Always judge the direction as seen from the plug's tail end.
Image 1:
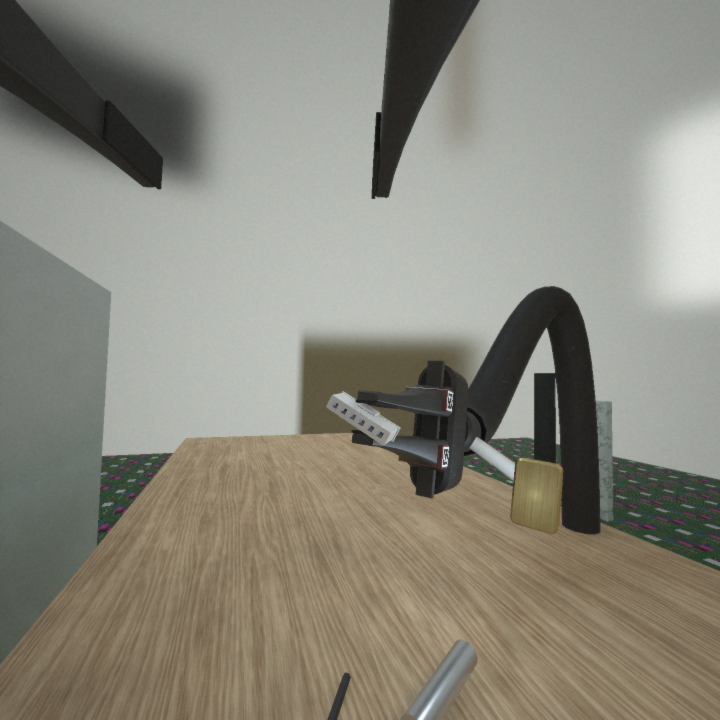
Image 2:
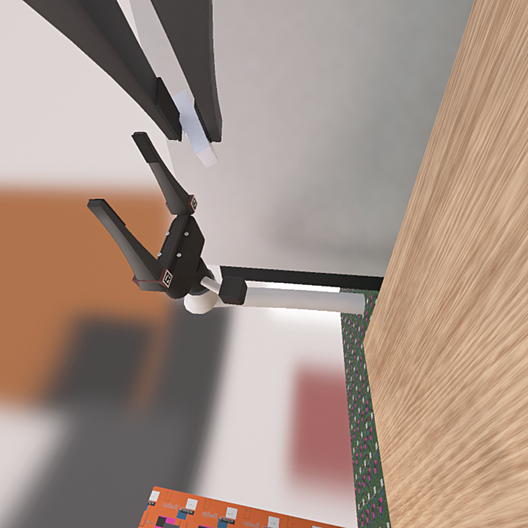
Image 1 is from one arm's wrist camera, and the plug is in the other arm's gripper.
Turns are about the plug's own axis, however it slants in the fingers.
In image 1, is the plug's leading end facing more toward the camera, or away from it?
toward
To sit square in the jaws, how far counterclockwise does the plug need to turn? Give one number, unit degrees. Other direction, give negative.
-26
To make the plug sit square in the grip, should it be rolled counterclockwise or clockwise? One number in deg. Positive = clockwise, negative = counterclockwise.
+26
